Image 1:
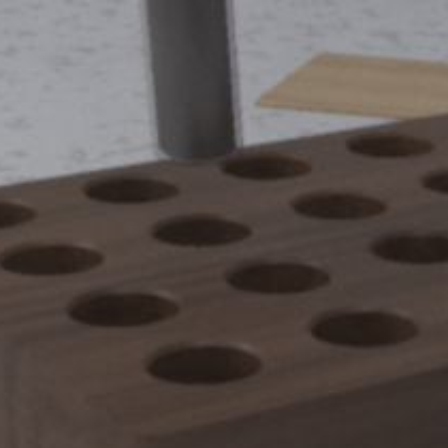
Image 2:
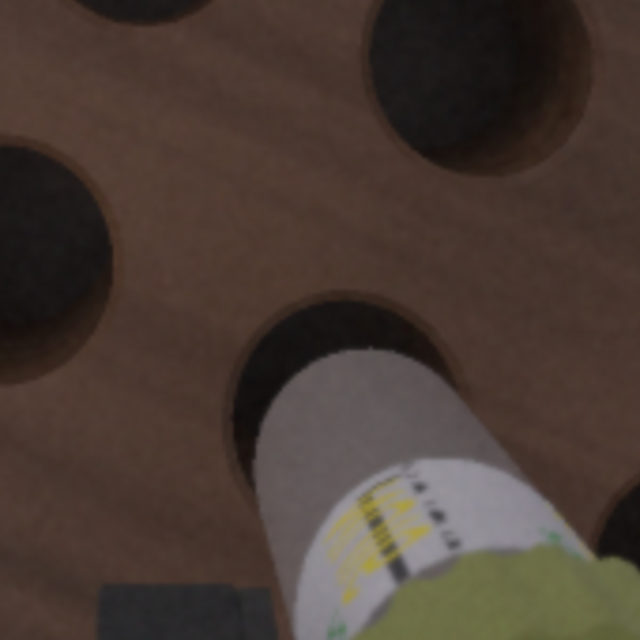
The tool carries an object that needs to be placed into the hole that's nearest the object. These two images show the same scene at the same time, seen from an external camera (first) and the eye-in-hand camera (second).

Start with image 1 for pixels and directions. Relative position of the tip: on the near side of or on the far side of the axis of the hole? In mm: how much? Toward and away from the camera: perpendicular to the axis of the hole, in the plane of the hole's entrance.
0.4 mm to the near side
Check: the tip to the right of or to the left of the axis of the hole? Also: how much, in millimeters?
0.4 mm right
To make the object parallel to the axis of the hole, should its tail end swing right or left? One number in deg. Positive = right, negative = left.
0
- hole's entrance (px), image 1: [202, 229]
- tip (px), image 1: [198, 154]
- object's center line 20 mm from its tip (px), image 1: [190, 55]
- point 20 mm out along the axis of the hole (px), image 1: [194, 134]
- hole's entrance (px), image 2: [349, 425]
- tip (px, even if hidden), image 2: [369, 471]
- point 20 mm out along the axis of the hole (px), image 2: [375, 473]
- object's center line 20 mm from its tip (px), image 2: [399, 528]
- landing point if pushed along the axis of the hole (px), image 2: [348, 432]
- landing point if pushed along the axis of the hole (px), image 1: [204, 230]
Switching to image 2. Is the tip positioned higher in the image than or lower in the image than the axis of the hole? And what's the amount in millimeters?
0.6 mm lower
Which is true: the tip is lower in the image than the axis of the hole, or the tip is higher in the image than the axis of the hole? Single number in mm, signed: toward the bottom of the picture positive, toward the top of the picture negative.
0.6
